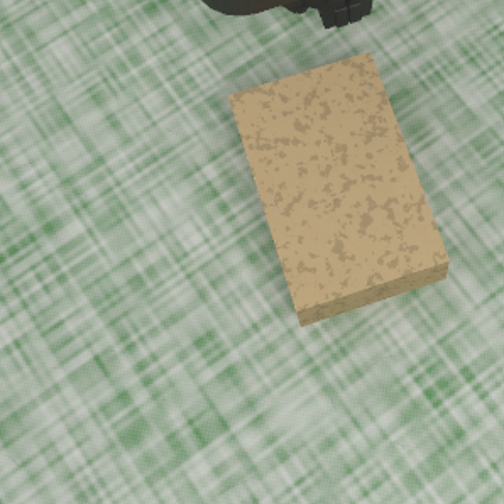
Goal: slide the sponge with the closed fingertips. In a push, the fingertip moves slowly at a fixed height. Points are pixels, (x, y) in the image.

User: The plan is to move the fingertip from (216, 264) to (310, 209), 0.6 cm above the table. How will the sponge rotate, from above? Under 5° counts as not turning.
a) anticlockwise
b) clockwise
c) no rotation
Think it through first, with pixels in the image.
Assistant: In the image, it goes mostly right.
The center of mass is at (336, 186). Projected to the push's height, it's at (337, 193).
The push's line passes through the center of mass.
Pushing right, through the center of mass, slides it with almost no turn.
Answer: c
